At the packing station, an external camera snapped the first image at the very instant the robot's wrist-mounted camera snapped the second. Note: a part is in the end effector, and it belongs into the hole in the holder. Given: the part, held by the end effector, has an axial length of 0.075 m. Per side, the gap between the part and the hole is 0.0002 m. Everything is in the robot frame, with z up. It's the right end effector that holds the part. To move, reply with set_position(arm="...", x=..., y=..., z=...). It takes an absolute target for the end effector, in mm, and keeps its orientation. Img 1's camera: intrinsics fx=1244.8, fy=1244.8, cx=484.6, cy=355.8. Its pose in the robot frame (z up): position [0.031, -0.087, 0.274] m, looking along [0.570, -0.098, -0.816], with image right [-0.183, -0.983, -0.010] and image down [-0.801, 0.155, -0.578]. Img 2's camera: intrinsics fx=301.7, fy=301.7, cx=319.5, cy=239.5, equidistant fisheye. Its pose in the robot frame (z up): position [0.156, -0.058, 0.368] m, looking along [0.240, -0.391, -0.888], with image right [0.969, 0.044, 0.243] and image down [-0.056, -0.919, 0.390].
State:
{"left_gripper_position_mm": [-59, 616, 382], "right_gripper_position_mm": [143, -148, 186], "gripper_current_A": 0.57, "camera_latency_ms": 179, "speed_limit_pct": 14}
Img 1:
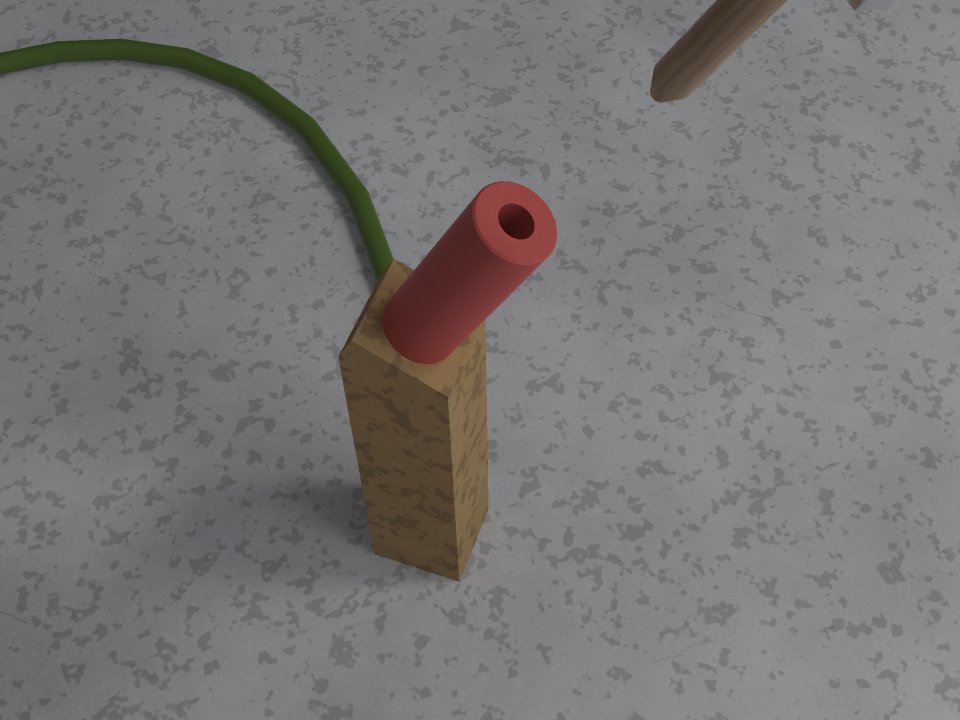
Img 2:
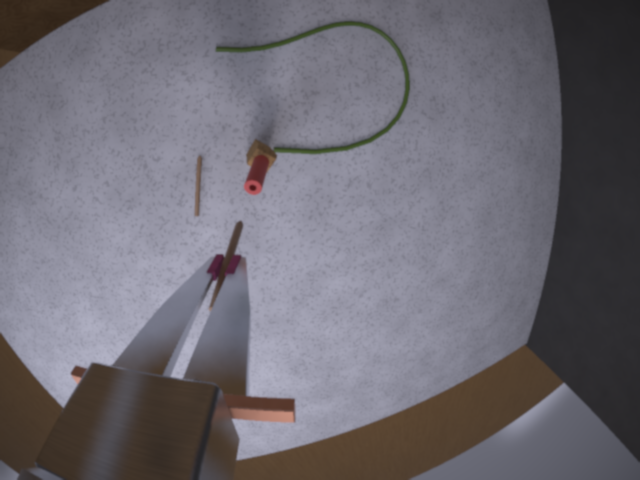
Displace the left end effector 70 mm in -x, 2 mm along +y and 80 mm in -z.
set_position(arm="left", x=-129, y=618, z=302)
